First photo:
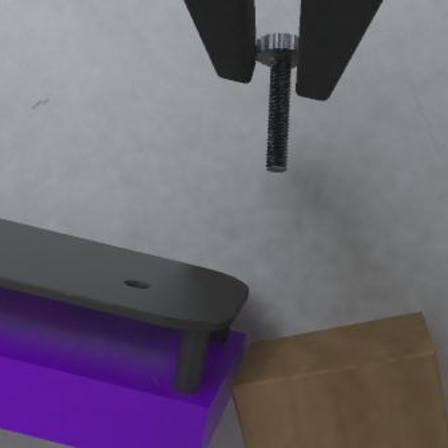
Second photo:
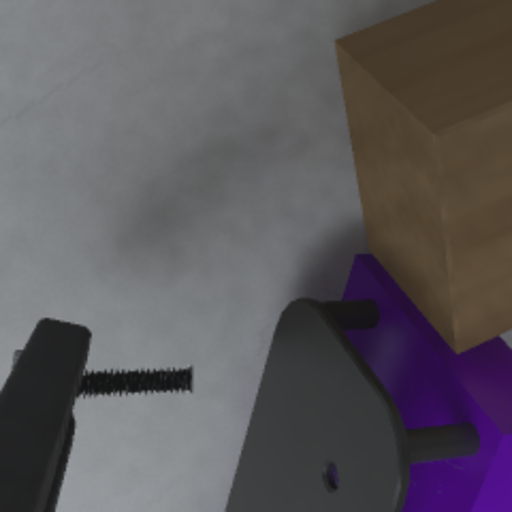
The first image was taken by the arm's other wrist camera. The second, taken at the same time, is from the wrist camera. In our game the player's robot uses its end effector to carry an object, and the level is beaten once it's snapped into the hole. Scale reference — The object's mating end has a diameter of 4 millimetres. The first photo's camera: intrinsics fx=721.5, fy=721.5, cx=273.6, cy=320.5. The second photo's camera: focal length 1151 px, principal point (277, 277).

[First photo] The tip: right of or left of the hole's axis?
right

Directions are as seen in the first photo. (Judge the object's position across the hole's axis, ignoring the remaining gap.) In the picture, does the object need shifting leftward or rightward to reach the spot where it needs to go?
It needs shifting leftward.

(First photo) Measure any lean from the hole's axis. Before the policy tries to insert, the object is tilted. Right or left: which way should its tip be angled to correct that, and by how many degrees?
Left, 8 degrees

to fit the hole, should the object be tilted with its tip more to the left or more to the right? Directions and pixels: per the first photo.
left

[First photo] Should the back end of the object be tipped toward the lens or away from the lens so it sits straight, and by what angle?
Toward the lens, 19°

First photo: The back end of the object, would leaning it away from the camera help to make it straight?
No
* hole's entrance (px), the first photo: (137, 284)
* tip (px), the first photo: (276, 170)
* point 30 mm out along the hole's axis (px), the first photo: (164, 128)
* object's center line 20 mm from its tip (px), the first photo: (281, 61)
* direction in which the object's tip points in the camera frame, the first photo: [-0.04, 1.00, -0.03]
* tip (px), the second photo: (193, 379)
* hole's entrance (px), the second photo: (330, 476)
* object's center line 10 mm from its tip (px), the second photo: (117, 382)
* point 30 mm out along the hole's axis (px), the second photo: (147, 500)
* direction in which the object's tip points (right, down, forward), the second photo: [0.99, -0.03, 0.10]
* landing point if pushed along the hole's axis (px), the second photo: (366, 365)
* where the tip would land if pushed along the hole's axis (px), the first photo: (245, 310)
